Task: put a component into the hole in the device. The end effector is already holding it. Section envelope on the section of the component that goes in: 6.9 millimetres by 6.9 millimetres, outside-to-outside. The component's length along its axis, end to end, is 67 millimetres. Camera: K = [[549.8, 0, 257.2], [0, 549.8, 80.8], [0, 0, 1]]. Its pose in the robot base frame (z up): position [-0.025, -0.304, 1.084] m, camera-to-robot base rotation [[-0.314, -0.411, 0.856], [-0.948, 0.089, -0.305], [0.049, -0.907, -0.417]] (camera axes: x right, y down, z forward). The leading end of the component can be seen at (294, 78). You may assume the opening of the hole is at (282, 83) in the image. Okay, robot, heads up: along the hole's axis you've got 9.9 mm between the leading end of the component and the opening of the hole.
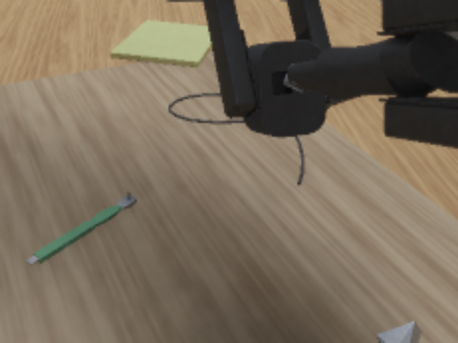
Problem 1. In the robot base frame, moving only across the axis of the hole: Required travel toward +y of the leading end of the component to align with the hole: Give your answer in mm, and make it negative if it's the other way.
-1
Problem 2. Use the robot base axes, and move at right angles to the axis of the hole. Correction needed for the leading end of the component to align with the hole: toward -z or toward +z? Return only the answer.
-z
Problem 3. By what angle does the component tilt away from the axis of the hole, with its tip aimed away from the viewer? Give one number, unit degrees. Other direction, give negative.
+2.3
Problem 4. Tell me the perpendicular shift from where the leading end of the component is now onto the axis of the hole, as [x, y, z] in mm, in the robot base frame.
[-0.6, -0.8, -1.6]
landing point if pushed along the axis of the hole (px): (279, 78)
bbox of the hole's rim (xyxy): [271, 71, 293, 95]
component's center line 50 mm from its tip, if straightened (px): (399, 78)
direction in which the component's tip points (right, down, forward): [-0.38, 0.04, 0.92]
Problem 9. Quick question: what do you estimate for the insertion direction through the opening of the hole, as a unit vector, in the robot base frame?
[0.91, 0.12, -0.39]
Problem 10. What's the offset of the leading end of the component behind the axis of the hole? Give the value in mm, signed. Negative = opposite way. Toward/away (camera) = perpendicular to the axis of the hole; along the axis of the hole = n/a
-1
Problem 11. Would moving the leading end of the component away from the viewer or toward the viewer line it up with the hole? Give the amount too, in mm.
away, 1 mm
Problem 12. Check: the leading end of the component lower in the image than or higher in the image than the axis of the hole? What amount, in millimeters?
higher, 2 mm
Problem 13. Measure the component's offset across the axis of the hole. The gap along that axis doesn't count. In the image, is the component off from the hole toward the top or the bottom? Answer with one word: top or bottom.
top
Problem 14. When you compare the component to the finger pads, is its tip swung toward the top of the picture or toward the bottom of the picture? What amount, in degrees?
down, 3.0°
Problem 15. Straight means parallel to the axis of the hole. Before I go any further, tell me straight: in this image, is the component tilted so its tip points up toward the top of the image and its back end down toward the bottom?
No
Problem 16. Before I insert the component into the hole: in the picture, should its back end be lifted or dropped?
Dropped
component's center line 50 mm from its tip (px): (392, 67)
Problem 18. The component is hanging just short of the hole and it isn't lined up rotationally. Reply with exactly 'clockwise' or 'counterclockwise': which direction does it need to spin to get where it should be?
counterclockwise
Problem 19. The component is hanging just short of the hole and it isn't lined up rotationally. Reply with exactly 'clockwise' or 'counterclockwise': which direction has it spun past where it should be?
clockwise
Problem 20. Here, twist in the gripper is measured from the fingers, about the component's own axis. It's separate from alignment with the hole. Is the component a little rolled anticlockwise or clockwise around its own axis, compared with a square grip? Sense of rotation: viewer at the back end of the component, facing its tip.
clockwise
